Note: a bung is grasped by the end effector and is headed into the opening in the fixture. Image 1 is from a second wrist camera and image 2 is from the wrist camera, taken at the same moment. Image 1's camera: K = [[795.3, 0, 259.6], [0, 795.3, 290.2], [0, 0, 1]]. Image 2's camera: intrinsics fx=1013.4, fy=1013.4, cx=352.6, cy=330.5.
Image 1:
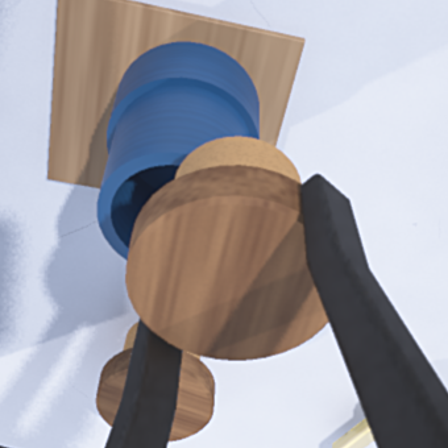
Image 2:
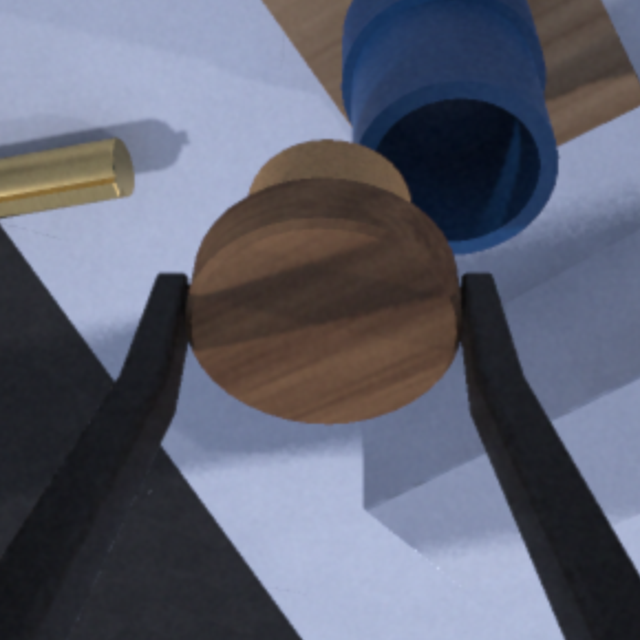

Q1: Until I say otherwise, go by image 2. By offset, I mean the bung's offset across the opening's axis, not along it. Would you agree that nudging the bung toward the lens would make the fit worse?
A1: Yes

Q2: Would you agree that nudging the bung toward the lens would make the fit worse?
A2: Yes

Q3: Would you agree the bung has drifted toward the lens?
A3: Yes

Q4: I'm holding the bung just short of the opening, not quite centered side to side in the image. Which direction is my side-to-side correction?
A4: Rightward.

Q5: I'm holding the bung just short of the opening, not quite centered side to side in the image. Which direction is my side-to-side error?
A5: Leftward.

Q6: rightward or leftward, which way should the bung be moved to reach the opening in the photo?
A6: rightward
